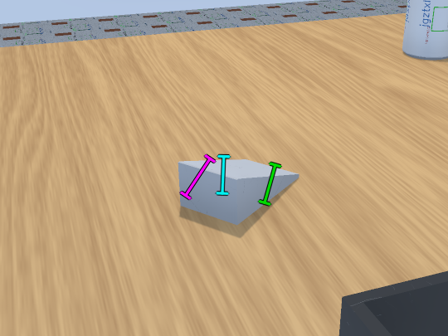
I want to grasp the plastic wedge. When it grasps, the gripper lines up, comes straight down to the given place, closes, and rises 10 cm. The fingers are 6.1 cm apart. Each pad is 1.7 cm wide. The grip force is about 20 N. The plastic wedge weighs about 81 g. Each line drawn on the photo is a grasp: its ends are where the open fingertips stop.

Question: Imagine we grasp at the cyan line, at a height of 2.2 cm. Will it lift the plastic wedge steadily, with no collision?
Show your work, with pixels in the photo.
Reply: Open fingertips: (223, 156) and (222, 193)
Way in: a finger hits the plastic wedge at (231, 176).
Answer: No
